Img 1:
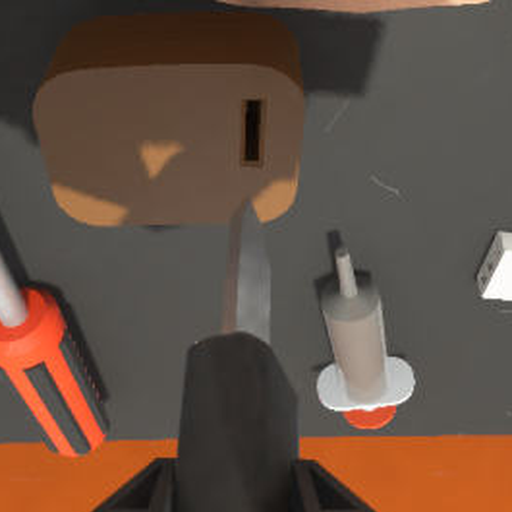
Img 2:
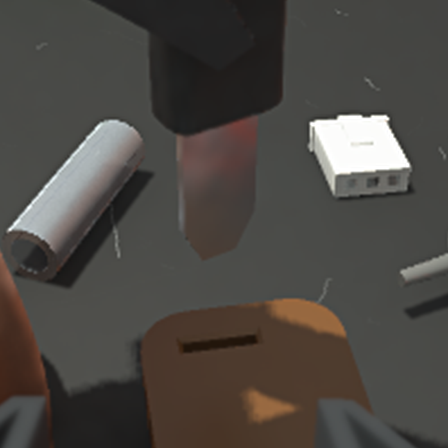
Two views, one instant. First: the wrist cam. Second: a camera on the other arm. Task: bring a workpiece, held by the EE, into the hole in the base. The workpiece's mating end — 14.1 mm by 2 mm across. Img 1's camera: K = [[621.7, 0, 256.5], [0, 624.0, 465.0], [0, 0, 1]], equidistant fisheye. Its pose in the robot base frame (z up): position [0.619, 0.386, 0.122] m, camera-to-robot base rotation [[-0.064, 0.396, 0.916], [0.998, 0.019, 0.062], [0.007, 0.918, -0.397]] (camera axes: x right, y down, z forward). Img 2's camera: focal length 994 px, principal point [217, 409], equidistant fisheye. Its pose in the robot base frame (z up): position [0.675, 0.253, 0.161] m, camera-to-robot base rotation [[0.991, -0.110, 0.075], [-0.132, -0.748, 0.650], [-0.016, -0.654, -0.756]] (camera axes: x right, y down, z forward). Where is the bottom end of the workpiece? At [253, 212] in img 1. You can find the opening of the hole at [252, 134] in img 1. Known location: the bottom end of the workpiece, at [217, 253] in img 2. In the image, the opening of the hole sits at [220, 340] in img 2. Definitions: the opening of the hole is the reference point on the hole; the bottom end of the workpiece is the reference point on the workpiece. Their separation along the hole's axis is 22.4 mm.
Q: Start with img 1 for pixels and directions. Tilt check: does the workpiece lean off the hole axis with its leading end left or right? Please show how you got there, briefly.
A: Leading end at [253, 212]
30 mm back along its center line: [246, 363]
If it were straight, that would be at [253, 362]
The difference has a component of 7.7 px left
At about 7.23 px/mm, that's 7.7 / 7.23 = 1.1 mm
Its back end leans asin(1.1 / 30) = 2° that way, so its leading end points right
Answer: Right
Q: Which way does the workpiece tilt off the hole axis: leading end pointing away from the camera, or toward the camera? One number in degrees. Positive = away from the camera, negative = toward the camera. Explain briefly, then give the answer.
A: If it were straight, the workpiece would be seen about 43° from end-on
It's seen about 44° from end-on
Its back end leans 44 - 43 = 1° away from the camera, so its leading end points toward the camera
Answer: -1
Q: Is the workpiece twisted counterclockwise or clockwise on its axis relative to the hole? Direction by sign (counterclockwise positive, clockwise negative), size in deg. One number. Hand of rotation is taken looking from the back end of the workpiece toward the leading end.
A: 20
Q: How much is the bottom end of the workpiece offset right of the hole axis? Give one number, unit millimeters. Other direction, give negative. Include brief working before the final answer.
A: Leading end at [253, 212], hole at [252, 134]
Gap along the axis ≈ 22.4 mm
Pushed straight in, it lands at [252, 133]
Its miss has a component of 0.1 px right
Scale that way ≈ 5.31 px/mm
Offset = 0.1 / 5.31 = 0.0 mm
Answer: 0.0
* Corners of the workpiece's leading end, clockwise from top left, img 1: [243, 198], [249, 197], [262, 224], [256, 226]
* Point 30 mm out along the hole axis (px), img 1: [253, 245]
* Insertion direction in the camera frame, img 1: [-0.01, -0.92, 0.40]
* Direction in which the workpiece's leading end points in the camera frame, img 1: [0.03, -0.92, 0.39]
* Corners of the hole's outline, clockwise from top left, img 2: [181, 340], [256, 330], [258, 340], [183, 350]
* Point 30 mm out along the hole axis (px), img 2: [217, 220]
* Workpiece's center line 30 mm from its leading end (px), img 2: [217, 116]
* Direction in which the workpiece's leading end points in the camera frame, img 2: [0.00, 0.63, 0.78]
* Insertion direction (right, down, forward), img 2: [0.02, 0.65, 0.76]
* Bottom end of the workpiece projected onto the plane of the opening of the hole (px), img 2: [219, 340]
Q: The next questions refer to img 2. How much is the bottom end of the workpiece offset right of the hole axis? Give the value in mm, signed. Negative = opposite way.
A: -0.1
